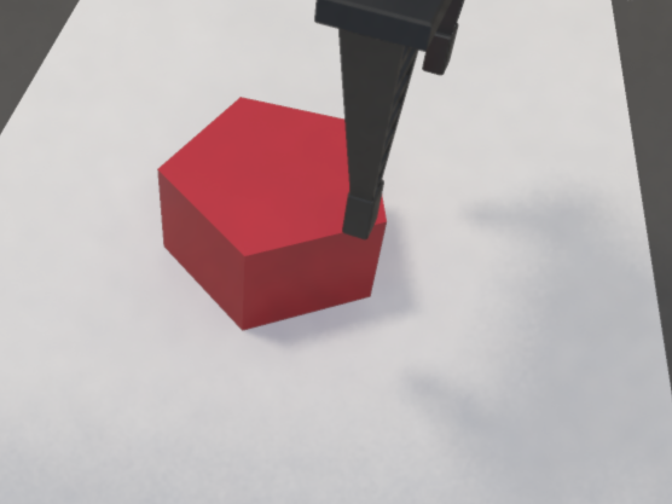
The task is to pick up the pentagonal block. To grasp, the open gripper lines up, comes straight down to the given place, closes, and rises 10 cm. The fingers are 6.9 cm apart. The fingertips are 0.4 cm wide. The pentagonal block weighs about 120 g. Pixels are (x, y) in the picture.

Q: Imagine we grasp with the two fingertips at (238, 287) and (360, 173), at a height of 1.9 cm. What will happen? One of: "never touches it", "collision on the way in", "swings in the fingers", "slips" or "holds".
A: collision on the way in
